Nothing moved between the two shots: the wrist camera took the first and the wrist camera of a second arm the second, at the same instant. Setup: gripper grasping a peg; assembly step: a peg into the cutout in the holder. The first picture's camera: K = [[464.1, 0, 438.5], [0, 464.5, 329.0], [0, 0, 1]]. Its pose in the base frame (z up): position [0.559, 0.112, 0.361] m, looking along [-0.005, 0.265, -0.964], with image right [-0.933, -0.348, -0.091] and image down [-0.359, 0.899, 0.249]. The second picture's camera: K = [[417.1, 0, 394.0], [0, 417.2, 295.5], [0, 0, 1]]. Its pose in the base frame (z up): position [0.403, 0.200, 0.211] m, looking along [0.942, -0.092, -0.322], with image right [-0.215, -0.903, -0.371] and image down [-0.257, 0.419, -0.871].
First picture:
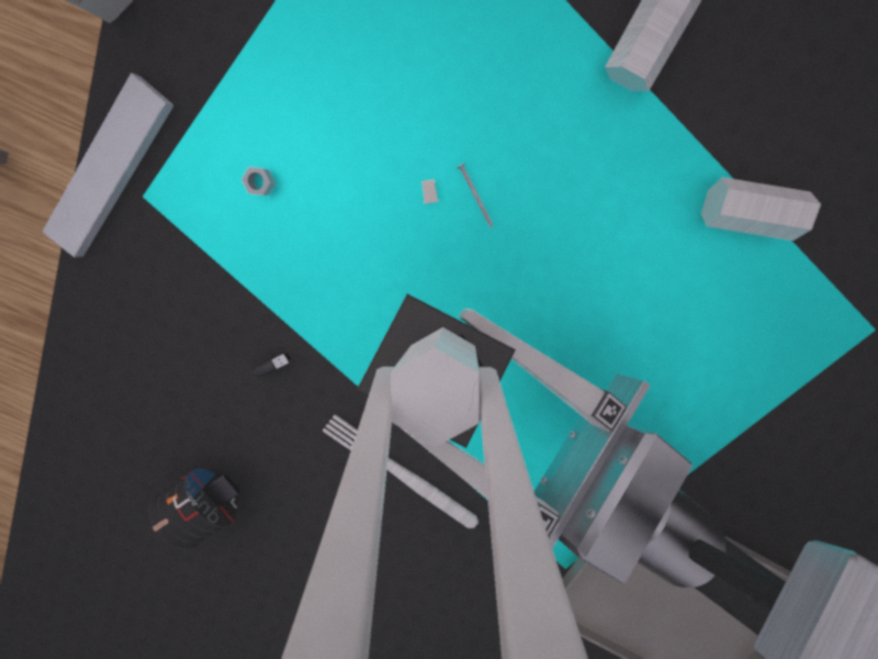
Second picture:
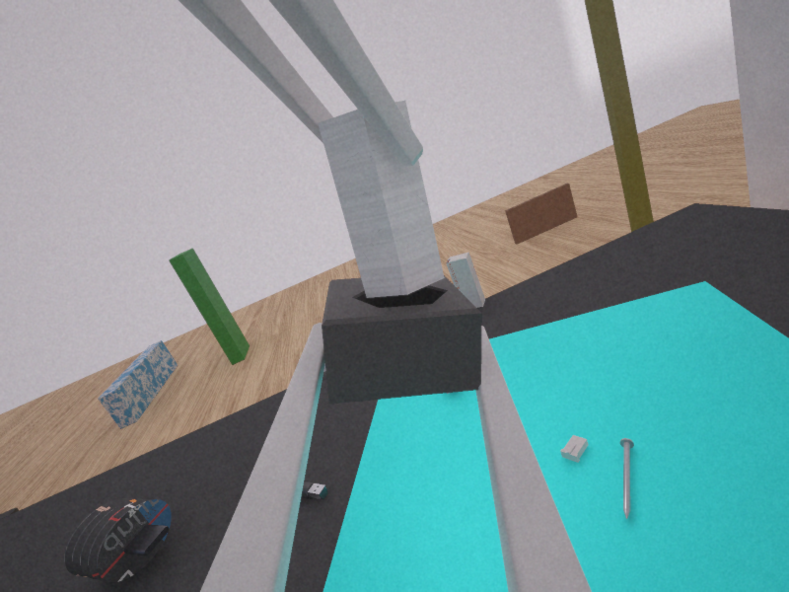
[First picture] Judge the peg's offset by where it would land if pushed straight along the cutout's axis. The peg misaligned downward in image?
No

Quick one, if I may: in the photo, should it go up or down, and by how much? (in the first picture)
Down, 2.6 mm

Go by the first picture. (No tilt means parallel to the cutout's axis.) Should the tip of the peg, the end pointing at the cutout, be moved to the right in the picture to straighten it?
No

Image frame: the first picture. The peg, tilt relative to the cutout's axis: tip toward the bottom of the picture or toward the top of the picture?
up

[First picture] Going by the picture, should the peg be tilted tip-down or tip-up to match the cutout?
tip-down

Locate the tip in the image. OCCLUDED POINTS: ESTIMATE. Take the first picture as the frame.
(442, 363)

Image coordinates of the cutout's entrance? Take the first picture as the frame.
(445, 369)

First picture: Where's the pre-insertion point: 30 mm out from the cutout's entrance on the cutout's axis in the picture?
(449, 370)

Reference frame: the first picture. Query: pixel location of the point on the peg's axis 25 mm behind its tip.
(440, 375)

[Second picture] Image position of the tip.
(403, 282)

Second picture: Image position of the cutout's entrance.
(400, 293)

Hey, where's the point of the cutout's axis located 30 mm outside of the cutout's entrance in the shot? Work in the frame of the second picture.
(396, 211)

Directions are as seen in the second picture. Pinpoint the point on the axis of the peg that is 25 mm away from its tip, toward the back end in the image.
(387, 216)

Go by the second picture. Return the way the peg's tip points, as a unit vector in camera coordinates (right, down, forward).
[0.24, 0.93, 0.29]

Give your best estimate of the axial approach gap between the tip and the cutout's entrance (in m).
0.0038

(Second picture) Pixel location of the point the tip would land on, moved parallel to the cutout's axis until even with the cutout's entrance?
(403, 291)

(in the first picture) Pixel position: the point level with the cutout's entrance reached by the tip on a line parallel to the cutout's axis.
(442, 363)
